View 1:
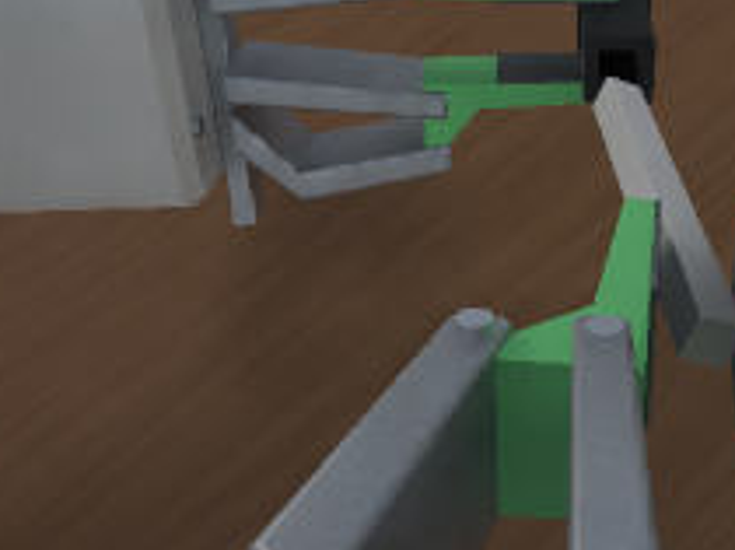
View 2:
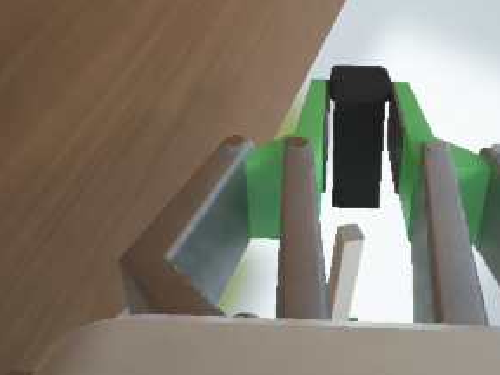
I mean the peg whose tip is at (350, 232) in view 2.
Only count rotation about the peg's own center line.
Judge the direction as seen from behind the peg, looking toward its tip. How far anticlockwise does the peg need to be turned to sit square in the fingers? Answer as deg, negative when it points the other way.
24

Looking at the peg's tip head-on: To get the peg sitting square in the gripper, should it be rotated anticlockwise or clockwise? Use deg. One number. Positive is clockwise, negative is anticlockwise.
24

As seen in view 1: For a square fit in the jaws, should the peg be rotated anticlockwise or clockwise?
anticlockwise

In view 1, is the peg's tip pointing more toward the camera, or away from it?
away

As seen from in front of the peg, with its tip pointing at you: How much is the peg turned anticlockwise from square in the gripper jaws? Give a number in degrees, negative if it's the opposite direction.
24
